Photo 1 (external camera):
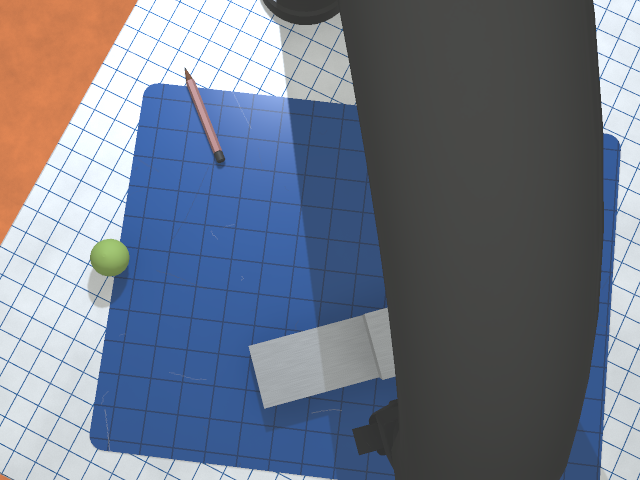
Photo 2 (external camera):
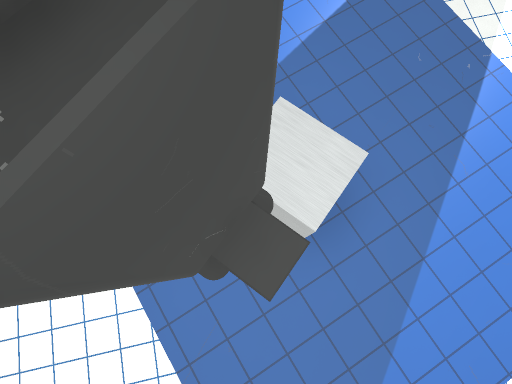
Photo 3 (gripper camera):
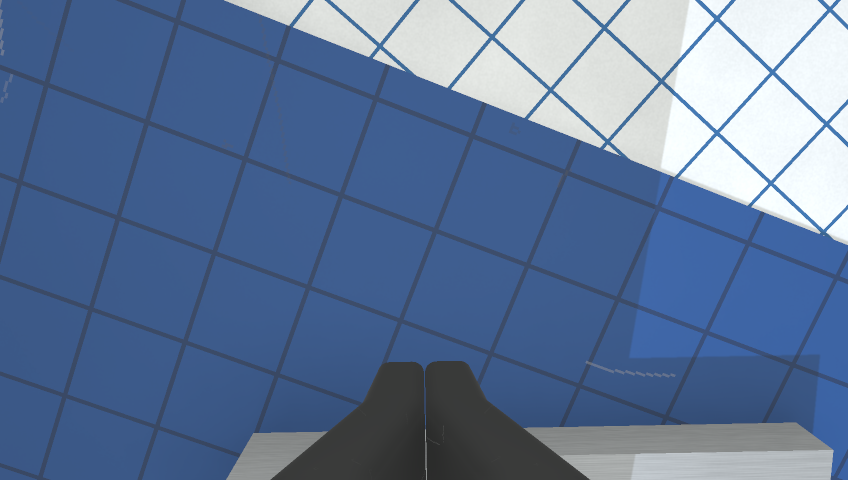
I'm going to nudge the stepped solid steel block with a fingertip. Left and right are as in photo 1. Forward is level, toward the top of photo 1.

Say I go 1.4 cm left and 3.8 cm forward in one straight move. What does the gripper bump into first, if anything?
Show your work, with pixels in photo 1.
Path of the gripper's tip: (403, 411) to (385, 362)
Height above the table: 4.7 cm to 4.7 cm
After 1.8 cm, a finger hits the stepped solid steel block at (388, 377).
Answer: The stepped solid steel block
